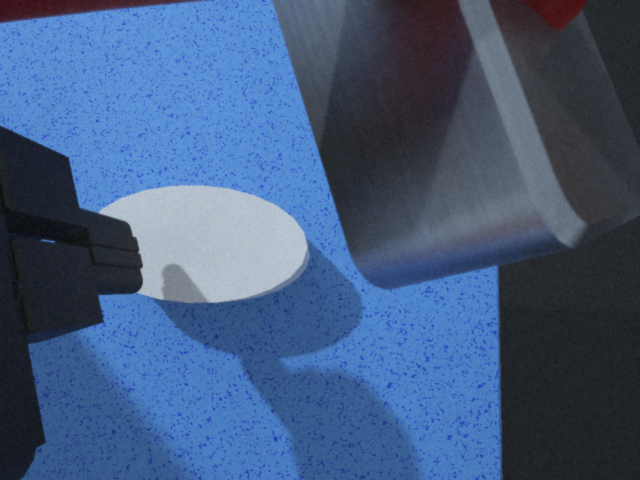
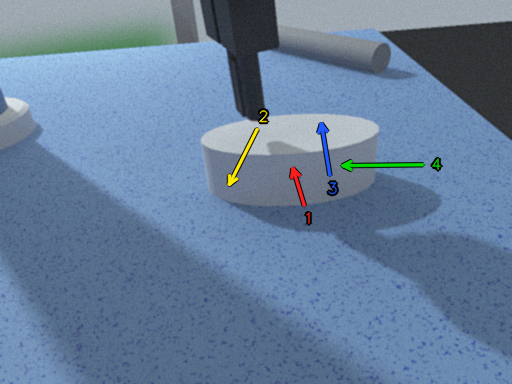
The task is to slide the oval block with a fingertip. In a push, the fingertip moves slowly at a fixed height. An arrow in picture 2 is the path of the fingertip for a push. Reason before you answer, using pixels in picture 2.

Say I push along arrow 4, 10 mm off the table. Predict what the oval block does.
Center of mass: (289, 157)
Path: (422, 164) to (343, 165)
The line of the push goes through the center of mass.
That leaves almost no lever to turn it.
Answer: It slides along with almost no turn.
